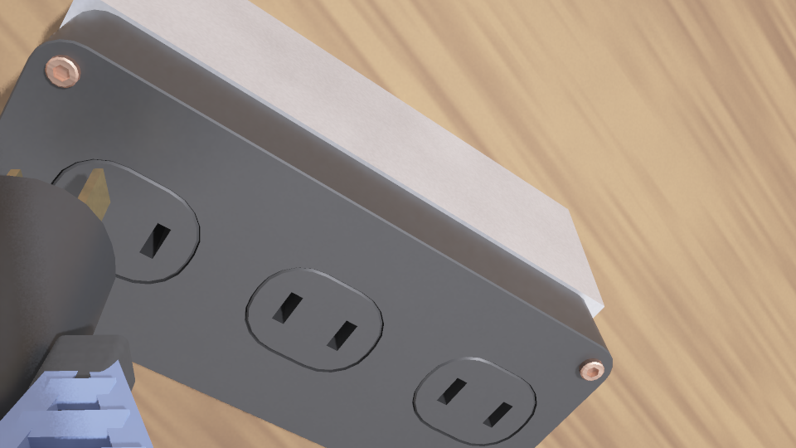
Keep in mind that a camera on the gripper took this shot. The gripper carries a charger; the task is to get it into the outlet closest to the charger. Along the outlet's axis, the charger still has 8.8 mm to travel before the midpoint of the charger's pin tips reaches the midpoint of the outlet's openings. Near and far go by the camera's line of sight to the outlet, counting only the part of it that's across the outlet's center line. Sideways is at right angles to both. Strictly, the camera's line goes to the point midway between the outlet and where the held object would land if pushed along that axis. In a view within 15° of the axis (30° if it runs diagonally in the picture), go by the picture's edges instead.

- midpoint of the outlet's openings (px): (122, 224)
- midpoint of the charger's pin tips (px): (62, 184)
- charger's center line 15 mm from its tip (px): (30, 238)
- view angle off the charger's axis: 36°
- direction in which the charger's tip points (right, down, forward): [-0.07, -0.56, 0.82]
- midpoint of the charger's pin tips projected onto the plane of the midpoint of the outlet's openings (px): (79, 161)
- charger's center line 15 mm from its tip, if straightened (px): (28, 231)

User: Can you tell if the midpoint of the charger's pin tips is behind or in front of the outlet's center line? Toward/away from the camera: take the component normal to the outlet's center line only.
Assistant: in front

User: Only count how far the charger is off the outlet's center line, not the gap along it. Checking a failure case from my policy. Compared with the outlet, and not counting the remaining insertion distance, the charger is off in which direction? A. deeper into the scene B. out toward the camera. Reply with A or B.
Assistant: B

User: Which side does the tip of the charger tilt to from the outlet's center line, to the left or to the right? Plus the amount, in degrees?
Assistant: 3° left

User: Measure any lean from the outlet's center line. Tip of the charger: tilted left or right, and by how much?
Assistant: Left by 3°

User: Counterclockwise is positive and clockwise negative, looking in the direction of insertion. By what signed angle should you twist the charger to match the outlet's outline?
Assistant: -34°

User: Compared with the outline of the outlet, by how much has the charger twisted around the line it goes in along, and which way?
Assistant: Anticlockwise, 34°.

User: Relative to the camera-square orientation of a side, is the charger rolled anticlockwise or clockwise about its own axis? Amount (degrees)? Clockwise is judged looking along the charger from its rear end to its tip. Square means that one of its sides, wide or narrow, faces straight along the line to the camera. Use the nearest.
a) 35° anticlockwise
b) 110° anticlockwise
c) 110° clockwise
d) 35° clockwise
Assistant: a

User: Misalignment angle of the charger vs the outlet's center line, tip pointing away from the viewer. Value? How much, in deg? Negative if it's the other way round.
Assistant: -4
